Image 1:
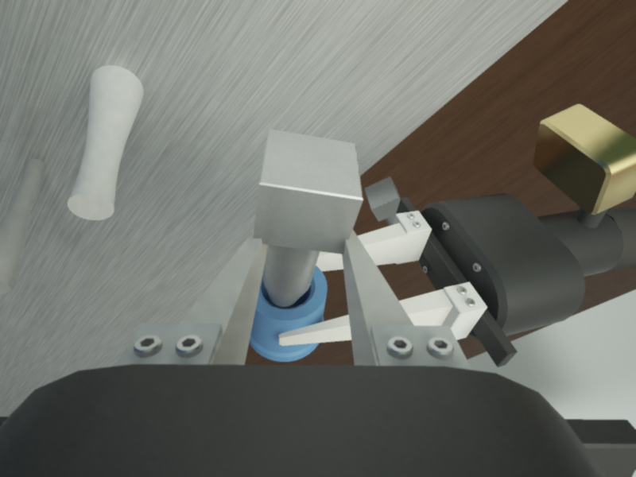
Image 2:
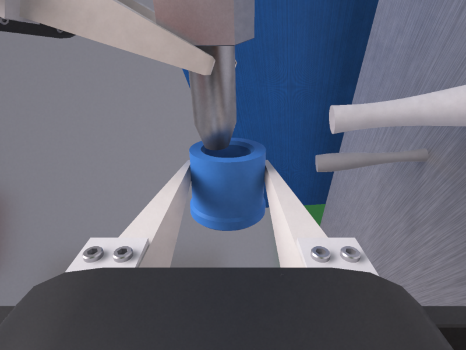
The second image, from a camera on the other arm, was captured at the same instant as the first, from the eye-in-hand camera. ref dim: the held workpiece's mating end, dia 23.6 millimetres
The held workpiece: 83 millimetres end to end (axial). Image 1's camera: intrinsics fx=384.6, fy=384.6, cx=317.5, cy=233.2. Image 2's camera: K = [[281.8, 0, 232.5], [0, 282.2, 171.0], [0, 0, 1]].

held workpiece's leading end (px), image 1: (283,294)
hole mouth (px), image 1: (286,285)
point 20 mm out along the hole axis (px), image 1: (287,260)
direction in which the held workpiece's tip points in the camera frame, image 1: [-0.19, 0.70, 0.69]
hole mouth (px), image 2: (227,148)
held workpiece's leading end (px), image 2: (216,144)
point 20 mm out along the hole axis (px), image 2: (227,113)
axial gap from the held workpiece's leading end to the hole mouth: 1 mm
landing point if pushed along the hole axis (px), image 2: (216,146)
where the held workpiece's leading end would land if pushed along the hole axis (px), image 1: (283,296)

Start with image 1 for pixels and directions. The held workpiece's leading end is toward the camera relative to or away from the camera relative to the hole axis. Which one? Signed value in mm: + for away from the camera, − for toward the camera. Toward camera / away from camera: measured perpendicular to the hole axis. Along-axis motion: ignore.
-7

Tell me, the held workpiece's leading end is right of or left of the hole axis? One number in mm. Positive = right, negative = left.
-2

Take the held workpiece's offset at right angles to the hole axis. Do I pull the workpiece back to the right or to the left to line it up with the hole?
right

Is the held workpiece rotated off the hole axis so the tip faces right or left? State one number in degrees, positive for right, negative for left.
-6.3

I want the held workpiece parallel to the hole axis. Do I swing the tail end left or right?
left
